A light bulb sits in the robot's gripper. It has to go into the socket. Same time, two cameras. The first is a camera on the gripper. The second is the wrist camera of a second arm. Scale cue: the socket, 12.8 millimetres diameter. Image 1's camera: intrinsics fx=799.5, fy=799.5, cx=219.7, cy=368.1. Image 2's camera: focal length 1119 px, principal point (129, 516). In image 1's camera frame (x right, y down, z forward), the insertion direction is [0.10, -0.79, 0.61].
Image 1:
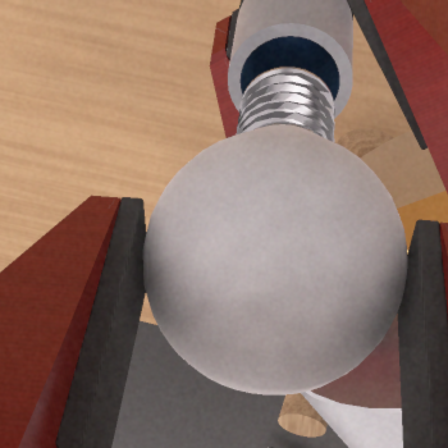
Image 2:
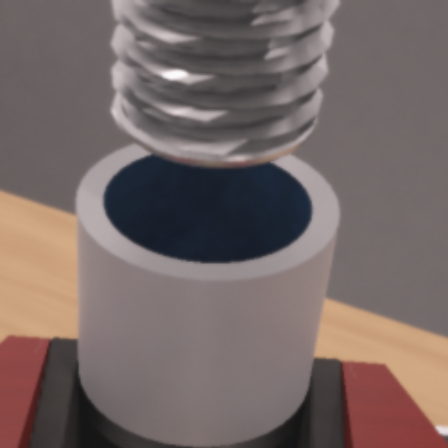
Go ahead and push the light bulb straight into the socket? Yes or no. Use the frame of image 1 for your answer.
Yes. It's lined up and straight, so slide it straight in.
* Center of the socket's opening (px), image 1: (289, 82)
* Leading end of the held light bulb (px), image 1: (287, 107)
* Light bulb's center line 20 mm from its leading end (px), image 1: (277, 215)
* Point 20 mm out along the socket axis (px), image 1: (280, 183)
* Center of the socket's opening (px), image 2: (207, 201)
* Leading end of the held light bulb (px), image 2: (214, 118)
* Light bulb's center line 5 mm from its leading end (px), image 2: (221, 31)
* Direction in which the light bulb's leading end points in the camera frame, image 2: [-0.02, 0.67, 0.74]
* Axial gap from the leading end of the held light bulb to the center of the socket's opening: 5.4 mm
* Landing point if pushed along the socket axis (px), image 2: (207, 201)
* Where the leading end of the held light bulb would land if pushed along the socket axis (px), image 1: (289, 82)
